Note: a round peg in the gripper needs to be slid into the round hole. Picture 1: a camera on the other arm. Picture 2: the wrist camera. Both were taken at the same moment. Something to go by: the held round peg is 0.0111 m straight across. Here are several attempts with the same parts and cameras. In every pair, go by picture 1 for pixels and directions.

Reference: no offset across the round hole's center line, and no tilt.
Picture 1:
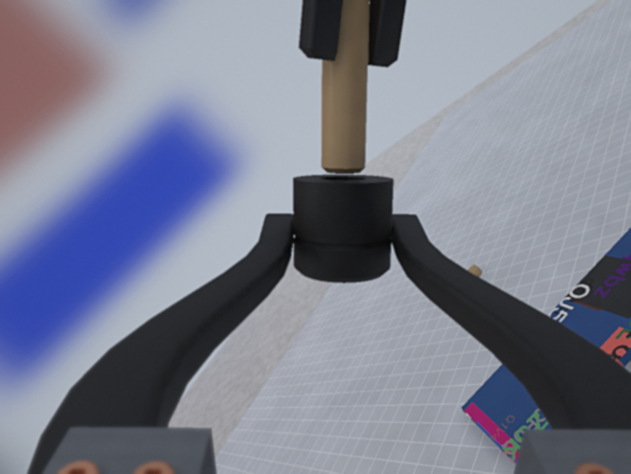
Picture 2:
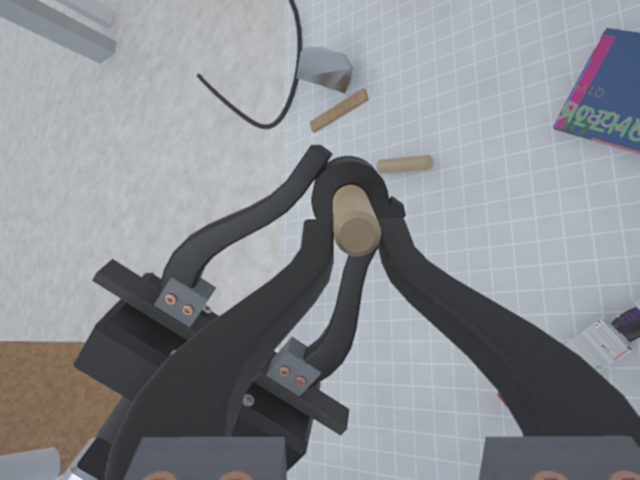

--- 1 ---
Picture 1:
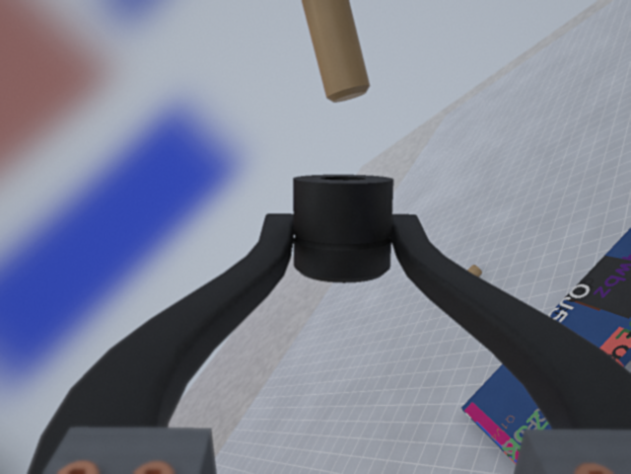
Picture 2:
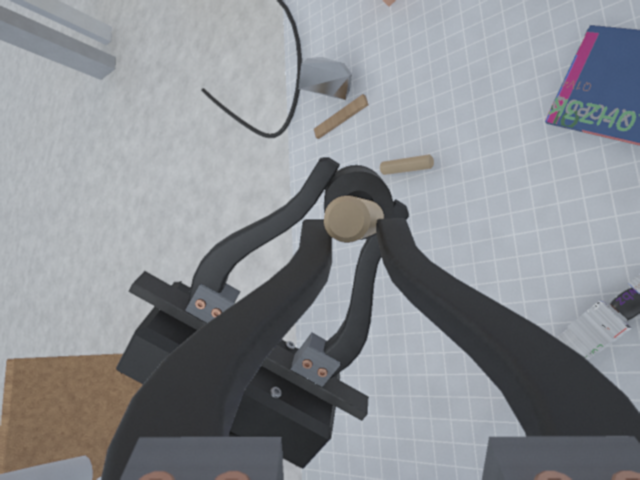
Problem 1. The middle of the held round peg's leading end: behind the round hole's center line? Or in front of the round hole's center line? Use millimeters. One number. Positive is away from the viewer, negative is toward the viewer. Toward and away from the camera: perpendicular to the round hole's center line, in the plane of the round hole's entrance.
0.8
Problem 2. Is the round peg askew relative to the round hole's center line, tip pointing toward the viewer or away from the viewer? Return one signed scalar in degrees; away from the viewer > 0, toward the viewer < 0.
-3
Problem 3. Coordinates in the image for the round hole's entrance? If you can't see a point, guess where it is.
(343, 178)
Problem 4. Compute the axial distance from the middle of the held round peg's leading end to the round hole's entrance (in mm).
19.7 mm
